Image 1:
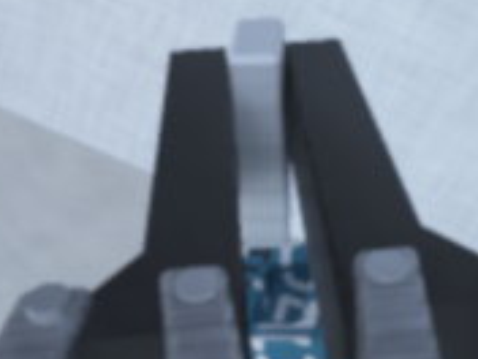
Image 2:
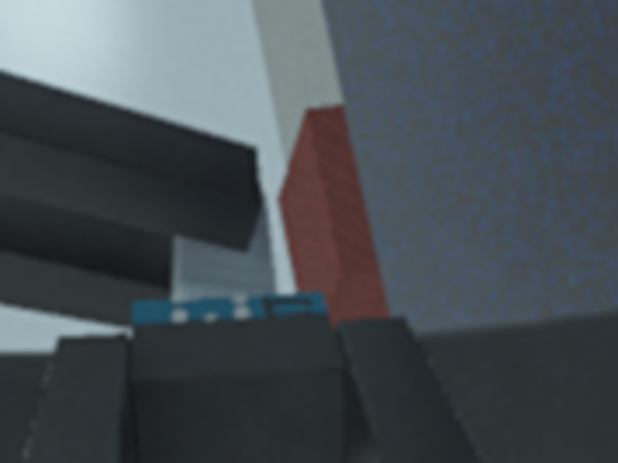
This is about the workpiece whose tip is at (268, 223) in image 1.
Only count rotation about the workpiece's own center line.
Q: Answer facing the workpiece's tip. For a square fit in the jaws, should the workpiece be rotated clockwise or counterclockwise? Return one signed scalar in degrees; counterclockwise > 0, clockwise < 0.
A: -8
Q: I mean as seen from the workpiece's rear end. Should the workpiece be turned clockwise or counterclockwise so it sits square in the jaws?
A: Counterclockwise
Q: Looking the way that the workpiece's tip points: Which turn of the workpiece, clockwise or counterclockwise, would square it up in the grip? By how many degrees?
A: 8° counterclockwise
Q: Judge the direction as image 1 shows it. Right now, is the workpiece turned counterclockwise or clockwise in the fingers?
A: Clockwise
